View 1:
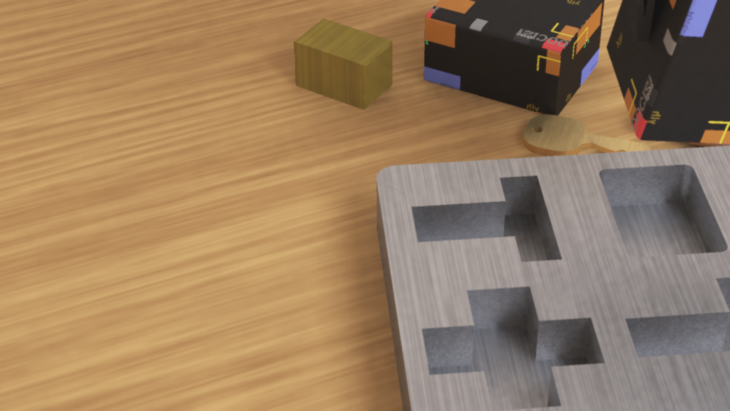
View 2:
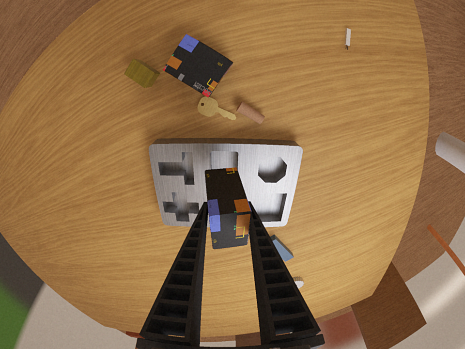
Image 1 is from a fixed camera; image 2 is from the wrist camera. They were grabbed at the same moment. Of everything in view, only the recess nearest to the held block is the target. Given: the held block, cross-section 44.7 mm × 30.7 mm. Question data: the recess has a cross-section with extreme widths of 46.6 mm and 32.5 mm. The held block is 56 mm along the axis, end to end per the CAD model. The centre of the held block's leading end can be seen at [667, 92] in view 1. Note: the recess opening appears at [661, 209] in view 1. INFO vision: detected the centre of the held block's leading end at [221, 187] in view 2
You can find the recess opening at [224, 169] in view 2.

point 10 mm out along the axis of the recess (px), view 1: [664, 184]
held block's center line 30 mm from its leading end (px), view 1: [697, 16]
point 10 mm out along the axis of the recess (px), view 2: [224, 173]
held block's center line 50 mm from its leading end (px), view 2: [229, 226]
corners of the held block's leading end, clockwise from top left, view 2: [204, 169], [237, 167], [236, 201], [207, 204]
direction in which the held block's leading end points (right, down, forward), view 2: [-0.17, -0.58, 0.79]
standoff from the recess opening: 0.044 m
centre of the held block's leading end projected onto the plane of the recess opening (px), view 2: [222, 167]
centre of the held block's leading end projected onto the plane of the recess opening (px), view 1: [652, 204]
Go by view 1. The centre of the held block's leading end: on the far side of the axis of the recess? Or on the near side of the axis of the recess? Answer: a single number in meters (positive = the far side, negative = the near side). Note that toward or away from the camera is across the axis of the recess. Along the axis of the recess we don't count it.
0.002
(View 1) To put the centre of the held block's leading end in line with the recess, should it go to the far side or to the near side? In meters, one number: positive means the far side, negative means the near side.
-0.002
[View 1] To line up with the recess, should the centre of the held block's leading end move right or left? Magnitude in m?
right, 0.003 m
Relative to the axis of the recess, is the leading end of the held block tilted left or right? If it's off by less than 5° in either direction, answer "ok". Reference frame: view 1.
left
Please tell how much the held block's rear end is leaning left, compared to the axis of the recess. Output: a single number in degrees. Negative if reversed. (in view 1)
-10
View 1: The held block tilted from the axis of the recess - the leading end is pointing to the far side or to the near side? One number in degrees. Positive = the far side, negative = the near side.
5
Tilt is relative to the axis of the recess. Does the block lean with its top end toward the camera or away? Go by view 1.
toward
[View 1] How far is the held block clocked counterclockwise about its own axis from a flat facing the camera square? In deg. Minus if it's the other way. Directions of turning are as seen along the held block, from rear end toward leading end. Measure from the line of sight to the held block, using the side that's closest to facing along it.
27
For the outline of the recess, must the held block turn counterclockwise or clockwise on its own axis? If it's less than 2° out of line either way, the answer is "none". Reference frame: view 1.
none
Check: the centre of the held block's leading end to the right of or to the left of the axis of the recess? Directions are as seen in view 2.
left
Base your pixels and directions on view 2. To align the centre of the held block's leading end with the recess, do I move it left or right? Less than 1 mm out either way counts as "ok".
right
